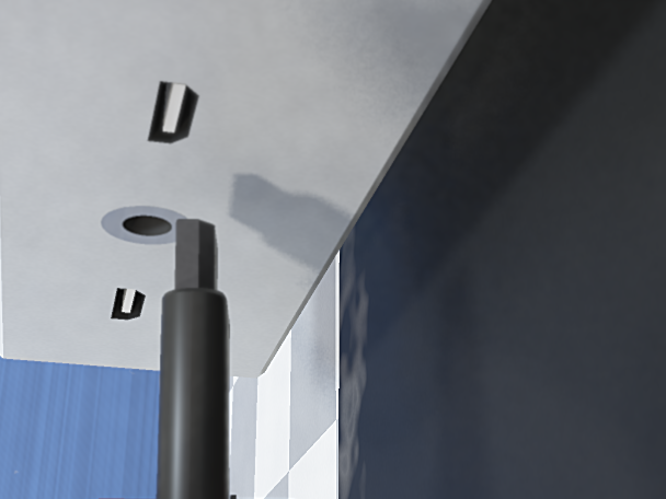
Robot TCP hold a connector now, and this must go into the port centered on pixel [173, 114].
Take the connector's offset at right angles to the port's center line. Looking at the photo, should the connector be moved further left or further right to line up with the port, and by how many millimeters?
Further left, 3.9 mm
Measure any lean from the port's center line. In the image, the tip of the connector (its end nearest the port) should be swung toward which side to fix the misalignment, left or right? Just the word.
right
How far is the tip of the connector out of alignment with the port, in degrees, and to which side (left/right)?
3 degrees, left
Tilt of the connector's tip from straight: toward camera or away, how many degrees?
Toward, 7°
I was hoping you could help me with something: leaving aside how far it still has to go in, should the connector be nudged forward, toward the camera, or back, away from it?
forward
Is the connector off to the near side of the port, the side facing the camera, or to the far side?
far
